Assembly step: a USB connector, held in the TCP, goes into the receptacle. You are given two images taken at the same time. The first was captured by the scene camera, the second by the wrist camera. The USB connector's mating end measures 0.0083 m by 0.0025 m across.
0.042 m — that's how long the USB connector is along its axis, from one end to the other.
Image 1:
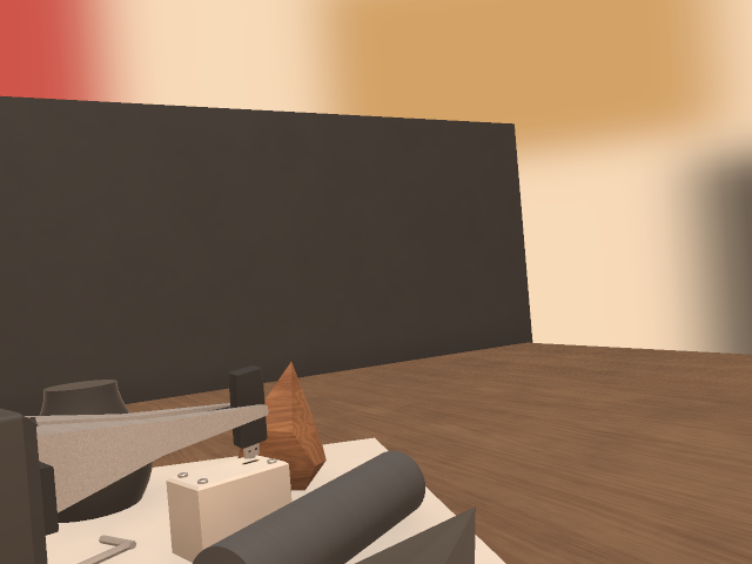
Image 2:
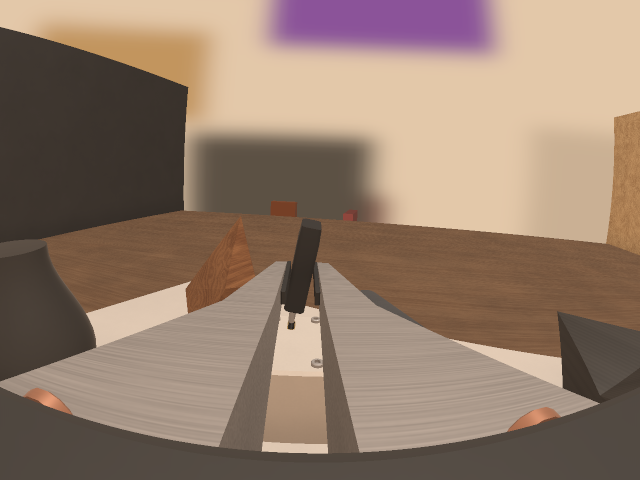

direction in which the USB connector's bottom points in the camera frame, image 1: [0.04, 0.98, 0.19]

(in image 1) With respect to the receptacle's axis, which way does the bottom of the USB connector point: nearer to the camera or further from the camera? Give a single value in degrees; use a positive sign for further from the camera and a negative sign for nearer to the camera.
11.4

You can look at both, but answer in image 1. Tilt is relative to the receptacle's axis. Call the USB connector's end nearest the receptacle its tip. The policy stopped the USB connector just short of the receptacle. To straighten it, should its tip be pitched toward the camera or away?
Its tip should be pitched toward the camera.
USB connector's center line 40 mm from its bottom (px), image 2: (310, 229)
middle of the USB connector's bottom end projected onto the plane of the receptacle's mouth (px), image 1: (252, 461)
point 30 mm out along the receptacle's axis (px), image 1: (245, 398)
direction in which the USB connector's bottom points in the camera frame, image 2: [-0.21, 0.94, 0.28]
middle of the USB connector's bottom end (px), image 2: (291, 318)
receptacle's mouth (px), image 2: (291, 325)

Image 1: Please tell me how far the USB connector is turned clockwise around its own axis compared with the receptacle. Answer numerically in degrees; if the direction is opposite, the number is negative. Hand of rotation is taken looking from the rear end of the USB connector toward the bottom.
-0.6
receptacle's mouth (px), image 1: (250, 462)
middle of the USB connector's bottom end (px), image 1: (251, 455)
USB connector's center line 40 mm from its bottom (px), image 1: (245, 375)
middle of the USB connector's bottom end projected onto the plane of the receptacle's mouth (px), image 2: (291, 324)
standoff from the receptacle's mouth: 2.7 mm
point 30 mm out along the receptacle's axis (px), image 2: (292, 257)

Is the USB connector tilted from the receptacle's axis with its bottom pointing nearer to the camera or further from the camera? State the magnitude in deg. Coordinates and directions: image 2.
further, 6.2 degrees
